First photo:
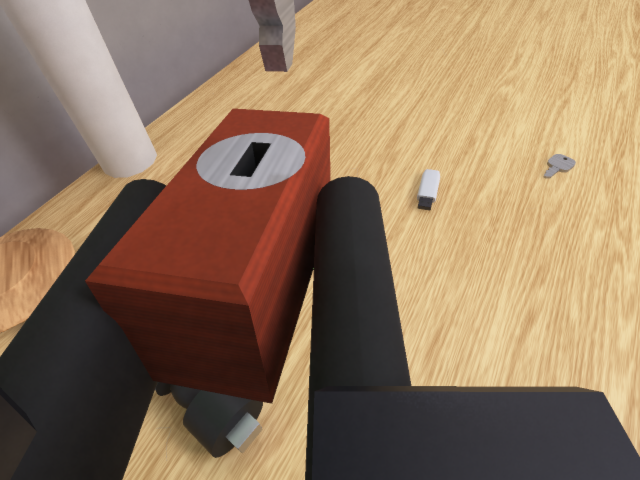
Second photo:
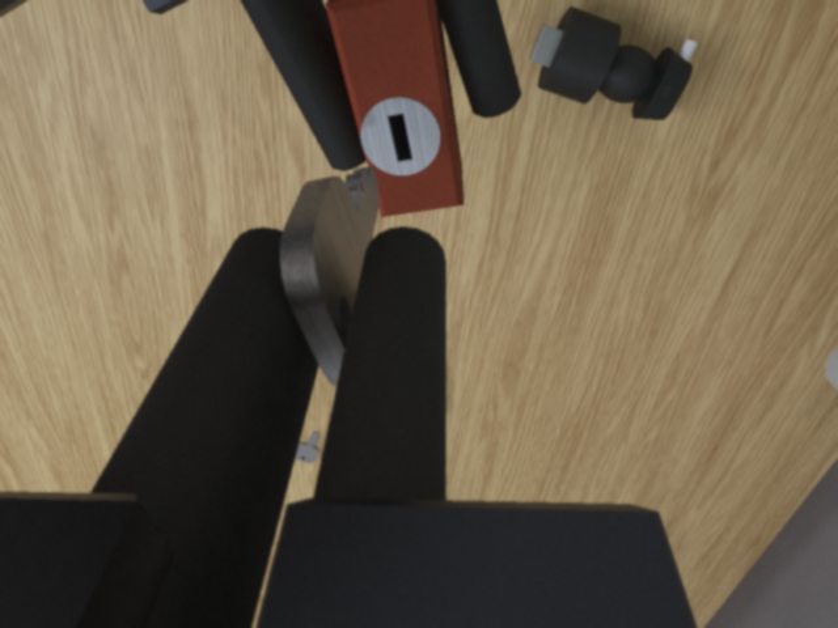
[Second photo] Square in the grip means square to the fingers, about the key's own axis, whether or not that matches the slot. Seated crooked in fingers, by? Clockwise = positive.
-11.0°
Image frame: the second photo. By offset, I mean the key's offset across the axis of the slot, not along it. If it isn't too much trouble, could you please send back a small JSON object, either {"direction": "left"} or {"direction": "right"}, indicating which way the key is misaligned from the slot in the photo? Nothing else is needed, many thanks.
{"direction": "left"}
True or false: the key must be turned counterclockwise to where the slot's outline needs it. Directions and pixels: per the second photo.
False
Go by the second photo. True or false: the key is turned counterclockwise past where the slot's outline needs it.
True
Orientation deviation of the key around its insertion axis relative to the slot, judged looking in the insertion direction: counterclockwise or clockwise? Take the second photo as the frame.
counterclockwise
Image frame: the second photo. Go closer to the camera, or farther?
Closer.
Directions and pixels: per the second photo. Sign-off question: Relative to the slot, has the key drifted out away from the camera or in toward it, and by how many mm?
Out away from the camera, 2.5 mm
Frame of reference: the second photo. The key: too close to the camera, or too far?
Too far
